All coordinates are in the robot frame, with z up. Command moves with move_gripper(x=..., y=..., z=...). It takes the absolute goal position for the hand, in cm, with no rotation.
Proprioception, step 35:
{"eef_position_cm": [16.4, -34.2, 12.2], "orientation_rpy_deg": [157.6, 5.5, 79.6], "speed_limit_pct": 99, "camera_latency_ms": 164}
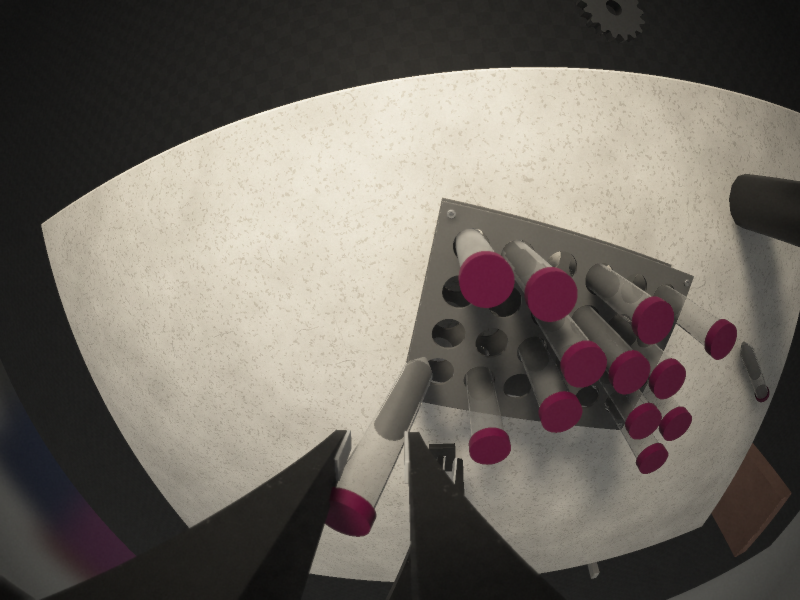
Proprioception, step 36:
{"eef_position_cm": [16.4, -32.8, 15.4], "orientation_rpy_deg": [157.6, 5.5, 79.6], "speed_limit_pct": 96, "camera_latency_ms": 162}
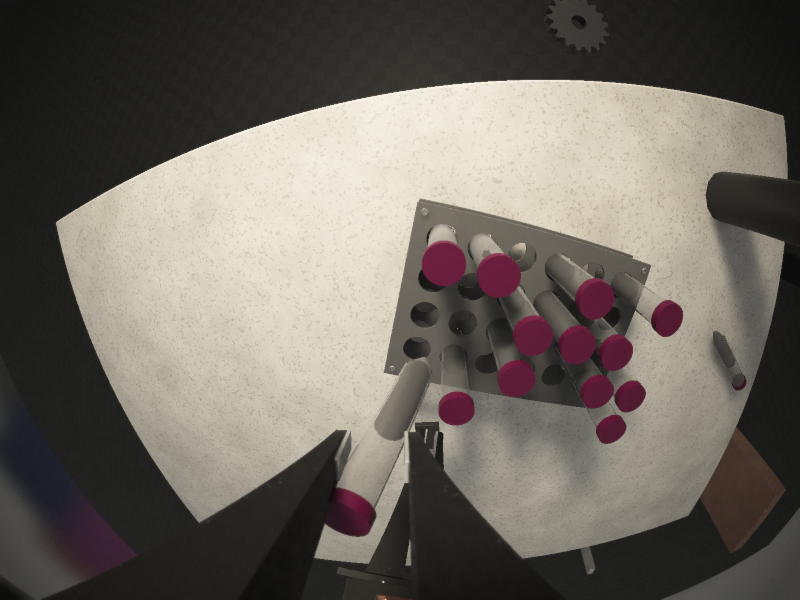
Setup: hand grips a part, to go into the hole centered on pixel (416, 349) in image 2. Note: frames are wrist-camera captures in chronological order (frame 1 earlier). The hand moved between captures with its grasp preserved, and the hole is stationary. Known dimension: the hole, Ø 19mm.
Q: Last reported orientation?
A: [157.6, 5.5, 79.6]

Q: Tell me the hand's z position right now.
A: 15.4

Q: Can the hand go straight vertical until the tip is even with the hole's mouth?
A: move_gripper(x=16.4, y=-32.8, z=11.4)

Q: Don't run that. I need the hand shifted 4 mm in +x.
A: move_gripper(x=16.8, y=-32.8, z=15.4)
